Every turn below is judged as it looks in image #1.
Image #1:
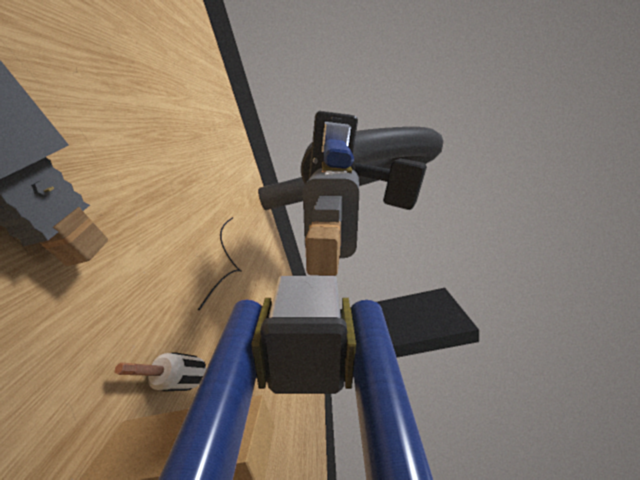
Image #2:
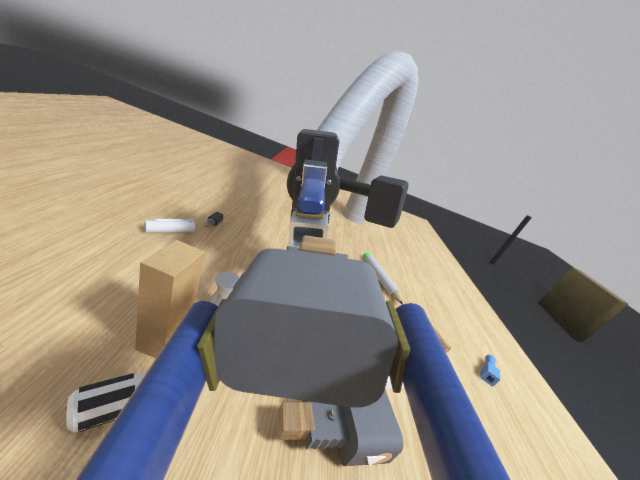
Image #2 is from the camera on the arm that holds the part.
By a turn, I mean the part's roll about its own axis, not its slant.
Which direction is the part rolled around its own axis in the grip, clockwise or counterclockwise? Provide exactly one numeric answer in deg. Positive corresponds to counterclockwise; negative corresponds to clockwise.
7

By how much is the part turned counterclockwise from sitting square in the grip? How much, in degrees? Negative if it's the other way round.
7

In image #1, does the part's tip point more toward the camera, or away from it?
Toward
